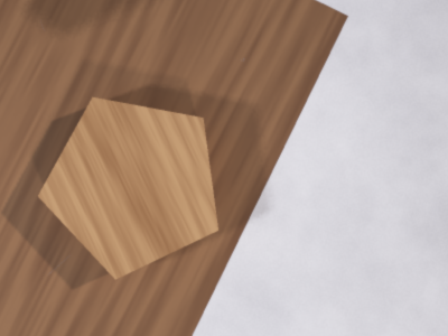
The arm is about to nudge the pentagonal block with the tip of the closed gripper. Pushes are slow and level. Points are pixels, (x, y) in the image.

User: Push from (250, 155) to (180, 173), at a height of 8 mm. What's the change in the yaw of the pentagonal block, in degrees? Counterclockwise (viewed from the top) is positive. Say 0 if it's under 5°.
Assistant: 0
